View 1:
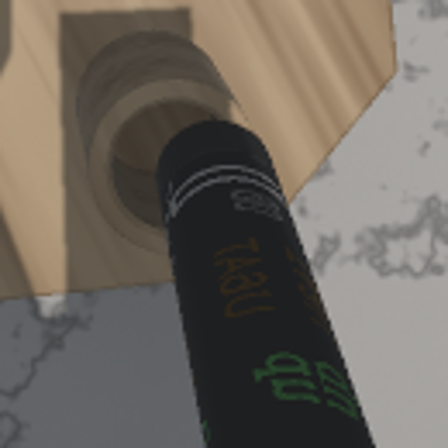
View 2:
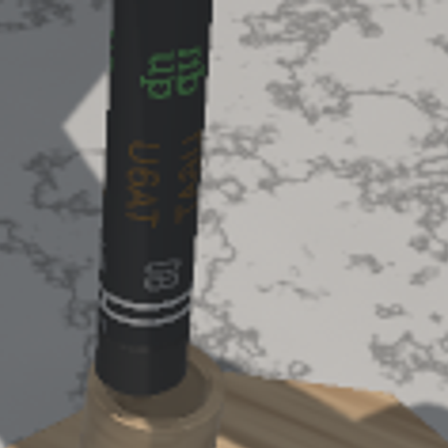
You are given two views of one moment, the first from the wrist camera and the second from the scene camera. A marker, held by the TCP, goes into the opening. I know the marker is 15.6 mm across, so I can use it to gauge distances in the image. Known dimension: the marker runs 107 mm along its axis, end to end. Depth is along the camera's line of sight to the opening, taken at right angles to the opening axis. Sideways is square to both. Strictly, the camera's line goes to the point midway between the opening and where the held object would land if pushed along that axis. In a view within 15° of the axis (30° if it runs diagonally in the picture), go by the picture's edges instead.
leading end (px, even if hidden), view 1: [213, 172]
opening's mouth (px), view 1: [175, 167]
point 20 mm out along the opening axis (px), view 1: [194, 215]
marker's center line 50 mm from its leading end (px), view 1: [272, 388]
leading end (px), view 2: [140, 372]
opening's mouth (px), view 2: [157, 381]
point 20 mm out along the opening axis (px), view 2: [171, 291]
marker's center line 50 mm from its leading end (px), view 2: [156, 109]
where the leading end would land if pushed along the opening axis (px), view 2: [137, 392]
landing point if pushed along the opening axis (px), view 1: [209, 163]

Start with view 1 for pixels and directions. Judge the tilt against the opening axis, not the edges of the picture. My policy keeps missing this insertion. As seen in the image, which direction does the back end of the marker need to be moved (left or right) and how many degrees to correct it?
Right, 4 degrees

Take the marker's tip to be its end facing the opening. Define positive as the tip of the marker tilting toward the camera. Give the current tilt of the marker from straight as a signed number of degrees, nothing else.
7

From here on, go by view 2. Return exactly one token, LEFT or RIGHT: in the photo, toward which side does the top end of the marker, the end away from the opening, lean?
LEFT

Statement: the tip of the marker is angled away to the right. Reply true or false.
true

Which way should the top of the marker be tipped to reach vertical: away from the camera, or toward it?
toward

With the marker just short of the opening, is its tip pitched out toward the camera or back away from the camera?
Out toward the camera
